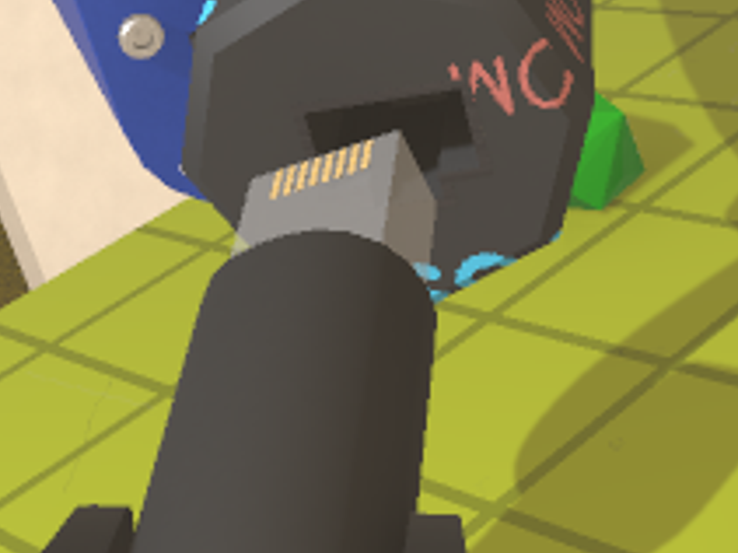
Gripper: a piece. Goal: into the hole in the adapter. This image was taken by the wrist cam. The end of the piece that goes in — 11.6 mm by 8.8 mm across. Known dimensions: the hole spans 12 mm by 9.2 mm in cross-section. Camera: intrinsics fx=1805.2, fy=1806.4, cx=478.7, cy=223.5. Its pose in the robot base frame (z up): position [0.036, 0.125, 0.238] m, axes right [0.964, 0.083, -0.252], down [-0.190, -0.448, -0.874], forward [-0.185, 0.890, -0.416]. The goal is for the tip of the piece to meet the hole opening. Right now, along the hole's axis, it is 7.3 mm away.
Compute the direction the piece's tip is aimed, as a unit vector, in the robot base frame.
[0.00, 0.99, 0.14]
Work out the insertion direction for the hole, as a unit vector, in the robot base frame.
[0.00, 0.99, 0.14]
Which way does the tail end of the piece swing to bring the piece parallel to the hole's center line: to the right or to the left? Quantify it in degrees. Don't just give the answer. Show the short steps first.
Tip at (344, 188)
30 mm back along its center line: (289, 472)
If it were straight, that would be at (289, 472)
The difference has a component of 0.0 px to the left
At about 17.22 px/mm, that's 0.0 / 17.22 = 0.0 mm
Its tail end leans asin(0.0 / 30) = 0° that way
Answer: 0°
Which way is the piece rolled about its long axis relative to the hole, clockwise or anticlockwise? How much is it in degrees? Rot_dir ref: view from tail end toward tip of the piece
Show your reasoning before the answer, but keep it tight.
Across its tip, its midline runs from (272, 212) to (418, 164)
Matched to the hole, that would run from (267, 200) to (423, 176)
So it's rolled about 11° anticlockwise
Answer: Anticlockwise, 11°
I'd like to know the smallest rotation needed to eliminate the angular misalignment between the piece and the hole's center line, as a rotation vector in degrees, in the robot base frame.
[0, 0, 0]
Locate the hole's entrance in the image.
(392, 140)
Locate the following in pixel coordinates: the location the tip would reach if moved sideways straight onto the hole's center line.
(383, 194)
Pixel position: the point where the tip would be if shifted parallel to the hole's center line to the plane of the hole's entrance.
(355, 135)
